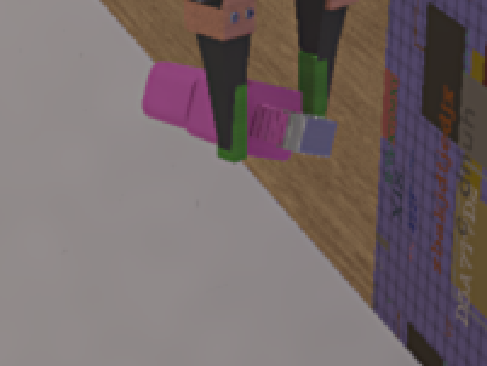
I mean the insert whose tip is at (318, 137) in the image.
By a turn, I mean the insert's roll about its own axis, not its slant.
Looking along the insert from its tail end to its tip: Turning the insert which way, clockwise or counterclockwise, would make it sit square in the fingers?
clockwise
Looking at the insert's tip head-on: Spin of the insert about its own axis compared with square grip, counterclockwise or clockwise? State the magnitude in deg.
clockwise, 20°
